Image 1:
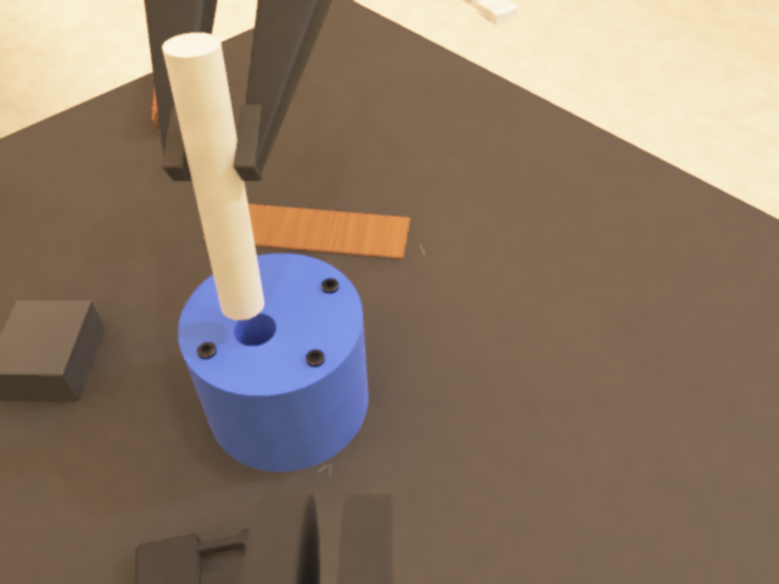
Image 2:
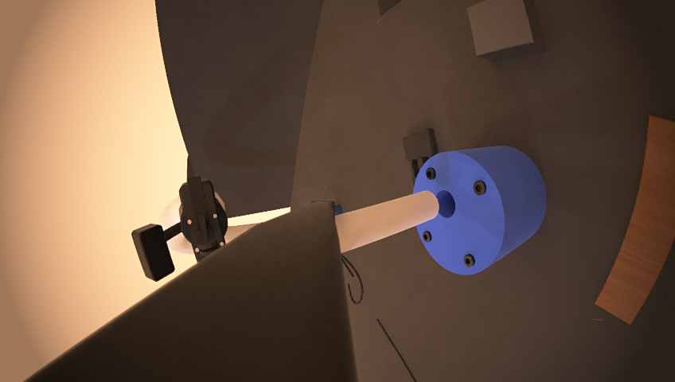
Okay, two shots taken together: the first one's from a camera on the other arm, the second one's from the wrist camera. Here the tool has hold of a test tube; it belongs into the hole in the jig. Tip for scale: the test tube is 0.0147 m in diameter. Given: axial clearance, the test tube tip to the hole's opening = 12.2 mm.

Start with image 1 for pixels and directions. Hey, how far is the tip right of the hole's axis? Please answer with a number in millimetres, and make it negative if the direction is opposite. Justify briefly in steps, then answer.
Tip at (242, 307), hole at (255, 329)
Gap along the axis ≈ 12.2 mm
Pushed straight in, it lands at (248, 329)
Its miss has a component of 6.2 px left
Scale that way ≈ 2.84 px/mm
Offset = 6.2 / 2.84 = 2.2 mm
=> -2.2

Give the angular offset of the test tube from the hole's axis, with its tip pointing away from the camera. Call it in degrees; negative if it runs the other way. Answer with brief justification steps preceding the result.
Tip at (242, 307)
50 mm back along its center line: (219, 186)
If it were straight, that would be at (214, 197)
The difference has a component of 10.8 px away from the camera
At about 2.14 px/mm, that's 10.8 / 2.14 = 5.0 mm
Its tail end leans asin(5.0 / 50) = 6° that way, so its tip points towards the camera
=> -6
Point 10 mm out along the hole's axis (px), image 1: (250, 311)
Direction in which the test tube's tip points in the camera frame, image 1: [0.01, 0.74, 0.67]
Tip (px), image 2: (428, 204)
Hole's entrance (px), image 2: (445, 204)
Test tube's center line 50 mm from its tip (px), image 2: (343, 232)
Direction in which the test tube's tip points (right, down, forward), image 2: [0.87, -0.18, 0.45]
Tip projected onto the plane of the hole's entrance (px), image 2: (445, 199)

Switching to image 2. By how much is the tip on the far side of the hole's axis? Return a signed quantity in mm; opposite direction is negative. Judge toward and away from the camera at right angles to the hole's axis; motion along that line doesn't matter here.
-1.1

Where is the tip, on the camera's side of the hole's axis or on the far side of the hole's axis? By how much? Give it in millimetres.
Camera's side, 1.1 mm
